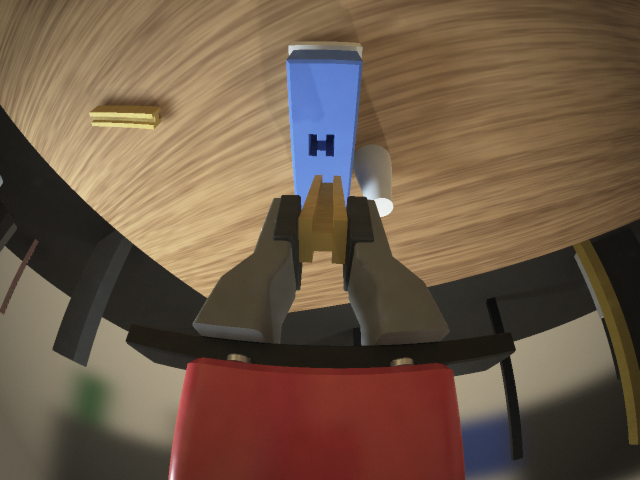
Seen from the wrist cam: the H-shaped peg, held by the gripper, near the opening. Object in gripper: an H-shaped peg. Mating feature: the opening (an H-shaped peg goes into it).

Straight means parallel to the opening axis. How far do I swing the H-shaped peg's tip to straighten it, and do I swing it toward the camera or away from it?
27°, toward the camera
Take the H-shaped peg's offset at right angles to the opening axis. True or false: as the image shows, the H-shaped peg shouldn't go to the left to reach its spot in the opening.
False
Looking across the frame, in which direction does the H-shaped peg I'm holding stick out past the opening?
To the right.
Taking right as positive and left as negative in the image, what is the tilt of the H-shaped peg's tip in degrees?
2°
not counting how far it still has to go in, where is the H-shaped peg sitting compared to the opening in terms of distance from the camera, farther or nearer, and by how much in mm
farther, 13.7 mm
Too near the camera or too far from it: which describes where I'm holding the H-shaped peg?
Too far from it.
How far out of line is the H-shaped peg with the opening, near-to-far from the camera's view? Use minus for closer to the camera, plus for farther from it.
+13.7 mm
